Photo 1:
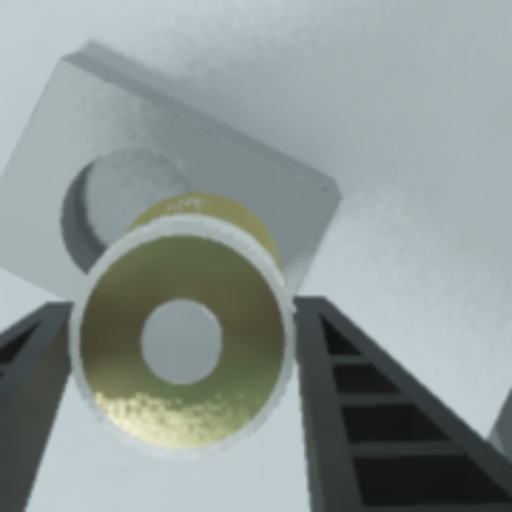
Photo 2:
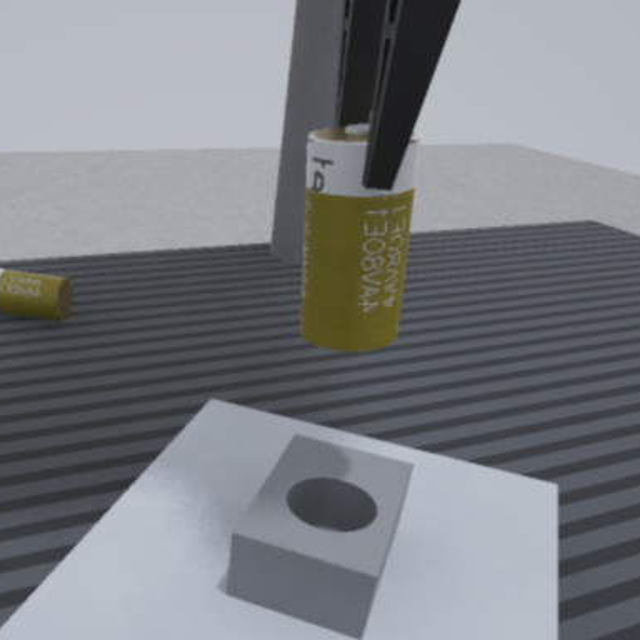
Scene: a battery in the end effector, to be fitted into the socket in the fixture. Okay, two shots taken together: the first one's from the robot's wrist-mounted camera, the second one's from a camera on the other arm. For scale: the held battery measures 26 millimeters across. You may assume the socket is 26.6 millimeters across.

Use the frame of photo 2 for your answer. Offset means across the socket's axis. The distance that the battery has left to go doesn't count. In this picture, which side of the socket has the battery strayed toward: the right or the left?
It has strayed toward the left.

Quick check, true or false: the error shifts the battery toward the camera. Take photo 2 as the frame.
False

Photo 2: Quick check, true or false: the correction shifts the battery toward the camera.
True

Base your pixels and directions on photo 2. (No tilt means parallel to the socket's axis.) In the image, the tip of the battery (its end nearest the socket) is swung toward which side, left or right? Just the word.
right

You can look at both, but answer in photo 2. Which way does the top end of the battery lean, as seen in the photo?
Left
